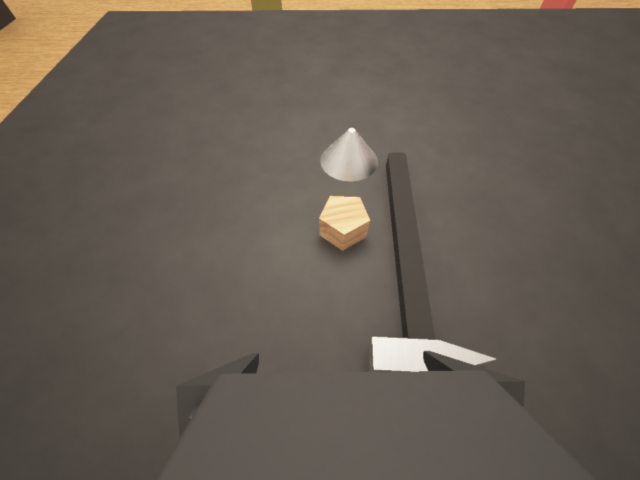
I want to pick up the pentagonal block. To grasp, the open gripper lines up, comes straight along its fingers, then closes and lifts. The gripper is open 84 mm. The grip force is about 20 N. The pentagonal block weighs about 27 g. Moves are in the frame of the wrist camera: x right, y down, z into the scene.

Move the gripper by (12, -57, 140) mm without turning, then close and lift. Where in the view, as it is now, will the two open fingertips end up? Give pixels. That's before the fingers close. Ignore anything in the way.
(300, 243) and (386, 242)

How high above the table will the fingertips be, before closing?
11 mm

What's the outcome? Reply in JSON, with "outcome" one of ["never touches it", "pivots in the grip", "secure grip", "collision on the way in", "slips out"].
{"outcome": "slips out"}

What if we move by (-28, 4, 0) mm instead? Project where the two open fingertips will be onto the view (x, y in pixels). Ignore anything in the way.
(204, 364) and (368, 362)

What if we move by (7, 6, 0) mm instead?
(273, 369) and (437, 366)
